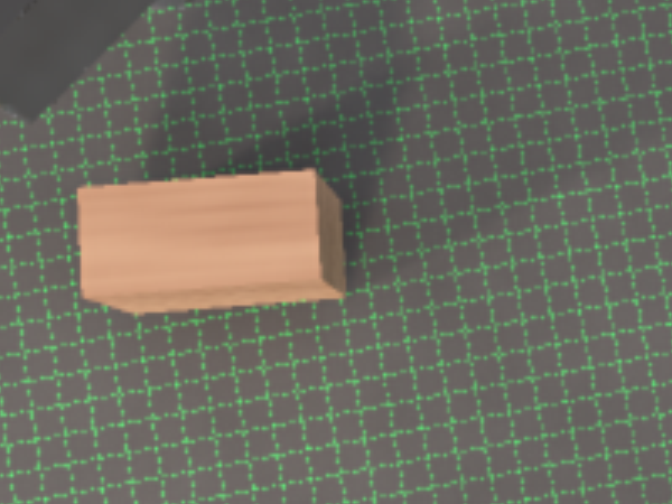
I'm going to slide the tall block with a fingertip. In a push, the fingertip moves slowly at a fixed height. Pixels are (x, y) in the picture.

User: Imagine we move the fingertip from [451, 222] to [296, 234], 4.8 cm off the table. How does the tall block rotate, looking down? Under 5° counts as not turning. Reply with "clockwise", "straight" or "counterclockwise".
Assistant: straight

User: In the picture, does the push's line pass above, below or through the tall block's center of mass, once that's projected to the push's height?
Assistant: Through it

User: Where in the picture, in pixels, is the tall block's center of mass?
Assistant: [219, 245]

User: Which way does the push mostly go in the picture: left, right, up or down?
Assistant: left
